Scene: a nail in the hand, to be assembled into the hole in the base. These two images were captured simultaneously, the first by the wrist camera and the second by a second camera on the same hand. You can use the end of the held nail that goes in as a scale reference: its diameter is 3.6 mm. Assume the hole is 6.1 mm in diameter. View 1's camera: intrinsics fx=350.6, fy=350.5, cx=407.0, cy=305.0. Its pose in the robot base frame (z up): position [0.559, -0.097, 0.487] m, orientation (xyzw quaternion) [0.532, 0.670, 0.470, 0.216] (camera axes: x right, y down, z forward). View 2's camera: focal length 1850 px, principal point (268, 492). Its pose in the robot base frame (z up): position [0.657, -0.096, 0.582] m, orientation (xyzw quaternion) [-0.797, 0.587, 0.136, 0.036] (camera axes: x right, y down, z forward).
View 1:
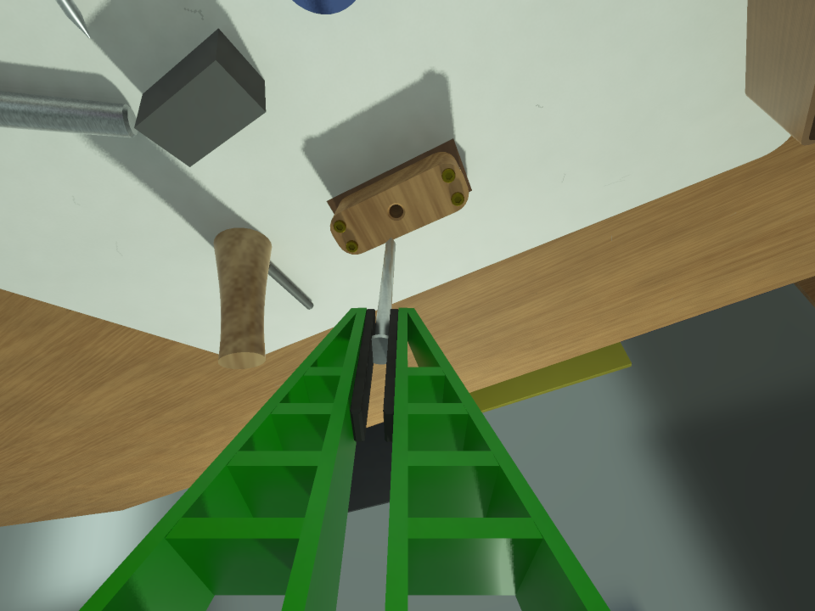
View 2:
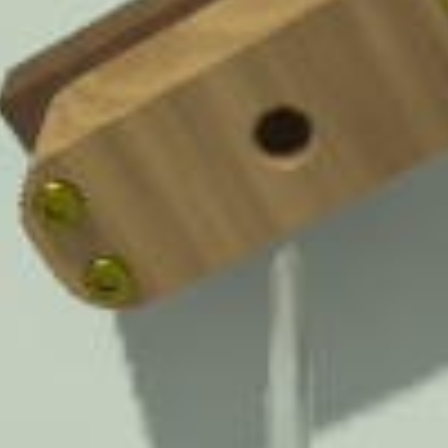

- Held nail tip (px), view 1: (391, 238)
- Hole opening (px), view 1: (396, 212)
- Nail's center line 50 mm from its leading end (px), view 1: (383, 320)
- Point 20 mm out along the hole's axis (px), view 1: (394, 230)
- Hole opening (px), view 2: (283, 137)
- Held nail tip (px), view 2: (291, 244)
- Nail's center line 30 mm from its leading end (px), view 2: (288, 396)
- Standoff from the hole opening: 28 mm
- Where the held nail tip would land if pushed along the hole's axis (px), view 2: (292, 136)
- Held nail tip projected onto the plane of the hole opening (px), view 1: (393, 211)
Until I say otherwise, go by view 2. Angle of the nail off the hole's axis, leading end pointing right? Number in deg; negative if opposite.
0
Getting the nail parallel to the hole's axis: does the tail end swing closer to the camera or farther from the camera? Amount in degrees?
0°
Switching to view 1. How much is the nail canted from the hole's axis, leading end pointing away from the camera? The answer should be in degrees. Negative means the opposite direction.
0
